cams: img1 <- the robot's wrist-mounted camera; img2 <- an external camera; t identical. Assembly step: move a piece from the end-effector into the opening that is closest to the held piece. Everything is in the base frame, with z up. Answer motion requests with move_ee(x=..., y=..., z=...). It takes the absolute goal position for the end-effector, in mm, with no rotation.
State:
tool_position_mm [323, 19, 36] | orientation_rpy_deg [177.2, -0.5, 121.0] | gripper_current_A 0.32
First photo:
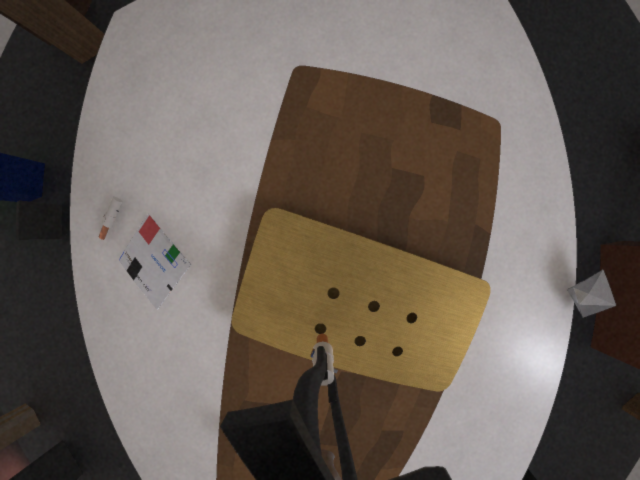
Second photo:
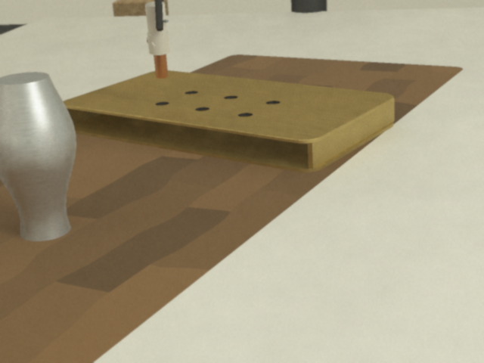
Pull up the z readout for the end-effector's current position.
36 mm
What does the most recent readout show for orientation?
[177.2, -0.5, 121.0]
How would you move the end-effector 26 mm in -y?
move_ee(x=323, y=-7, z=36)
